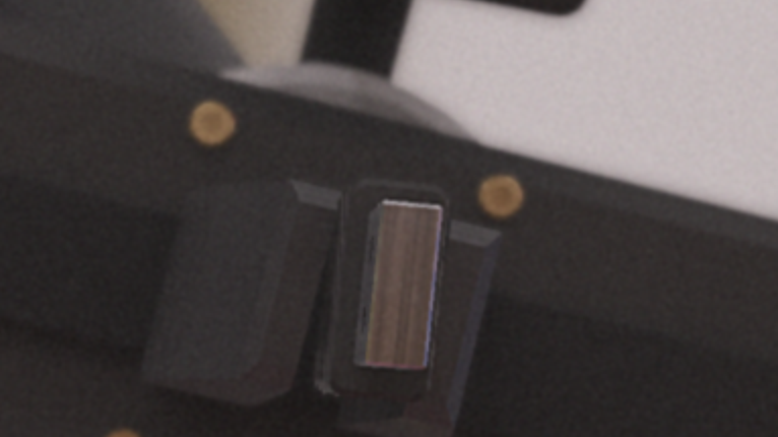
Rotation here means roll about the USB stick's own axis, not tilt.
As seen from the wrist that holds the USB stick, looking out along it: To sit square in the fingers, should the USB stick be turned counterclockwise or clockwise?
Counterclockwise

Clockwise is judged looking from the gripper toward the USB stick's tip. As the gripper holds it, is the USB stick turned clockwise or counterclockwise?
Clockwise

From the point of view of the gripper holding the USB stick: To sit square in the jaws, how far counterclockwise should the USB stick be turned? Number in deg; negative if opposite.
8

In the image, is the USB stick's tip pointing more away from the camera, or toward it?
Toward
